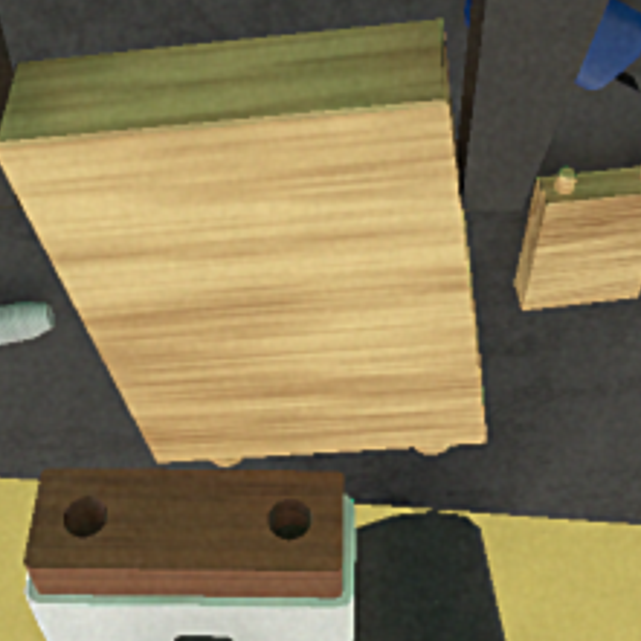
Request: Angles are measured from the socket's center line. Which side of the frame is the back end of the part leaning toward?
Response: Left
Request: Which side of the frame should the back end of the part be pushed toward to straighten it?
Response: Right
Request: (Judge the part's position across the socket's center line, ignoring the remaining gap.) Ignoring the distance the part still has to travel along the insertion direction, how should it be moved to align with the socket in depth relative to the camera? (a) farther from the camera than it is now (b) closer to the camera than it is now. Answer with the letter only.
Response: b
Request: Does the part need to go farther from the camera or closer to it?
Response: Closer to the camera, by 4.3 mm.
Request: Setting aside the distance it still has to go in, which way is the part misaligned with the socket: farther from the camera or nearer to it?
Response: Farther
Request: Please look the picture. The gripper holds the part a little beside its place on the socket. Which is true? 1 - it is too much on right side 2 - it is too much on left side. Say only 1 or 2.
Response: 1
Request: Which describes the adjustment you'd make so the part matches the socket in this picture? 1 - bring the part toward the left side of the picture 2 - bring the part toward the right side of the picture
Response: 1
